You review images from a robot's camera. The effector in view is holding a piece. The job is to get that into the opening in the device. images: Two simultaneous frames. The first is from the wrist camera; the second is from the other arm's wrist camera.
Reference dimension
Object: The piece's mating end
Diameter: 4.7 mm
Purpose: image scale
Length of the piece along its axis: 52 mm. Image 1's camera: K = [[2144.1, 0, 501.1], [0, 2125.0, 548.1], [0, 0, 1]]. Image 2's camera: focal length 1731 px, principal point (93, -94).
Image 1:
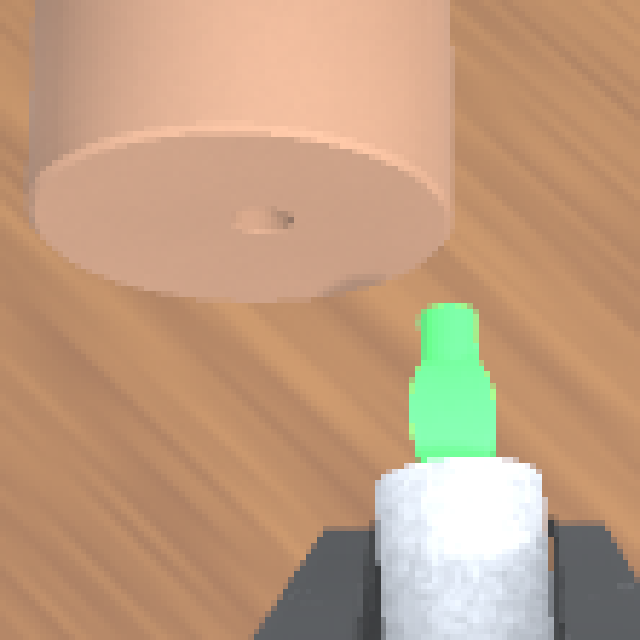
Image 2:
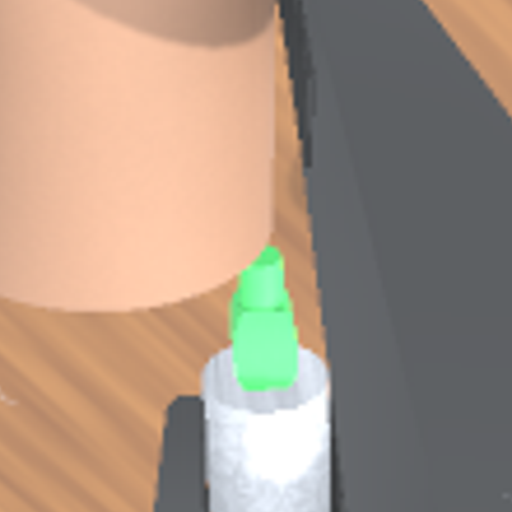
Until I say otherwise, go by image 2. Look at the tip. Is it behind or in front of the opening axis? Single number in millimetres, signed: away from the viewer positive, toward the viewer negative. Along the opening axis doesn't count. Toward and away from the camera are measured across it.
5.4
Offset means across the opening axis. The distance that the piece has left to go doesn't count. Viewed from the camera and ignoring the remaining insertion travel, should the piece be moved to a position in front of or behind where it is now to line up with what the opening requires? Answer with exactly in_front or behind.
in_front
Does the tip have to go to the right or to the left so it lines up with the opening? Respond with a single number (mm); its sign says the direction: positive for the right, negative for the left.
-14.4
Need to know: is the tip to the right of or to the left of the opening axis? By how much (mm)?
right, 14.4 mm
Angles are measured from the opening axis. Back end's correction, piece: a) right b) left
b
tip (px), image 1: (446, 313)
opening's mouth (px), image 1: (263, 221)
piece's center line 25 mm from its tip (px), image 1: (466, 605)
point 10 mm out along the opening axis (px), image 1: (262, 335)
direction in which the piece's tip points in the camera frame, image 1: [-0.07, -0.96, 0.27]
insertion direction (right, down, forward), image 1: [-0.02, -0.96, 0.26]
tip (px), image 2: (260, 255)
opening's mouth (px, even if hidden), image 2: (119, 225)
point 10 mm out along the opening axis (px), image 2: (121, 311)
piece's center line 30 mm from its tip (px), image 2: (270, 493)
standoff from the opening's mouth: 6.5 mm
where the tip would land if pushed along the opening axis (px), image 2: (260, 200)
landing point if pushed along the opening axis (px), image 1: (445, 241)
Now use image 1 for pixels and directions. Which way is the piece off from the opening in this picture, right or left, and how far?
Right, 14.9 mm
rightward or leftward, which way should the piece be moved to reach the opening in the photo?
leftward
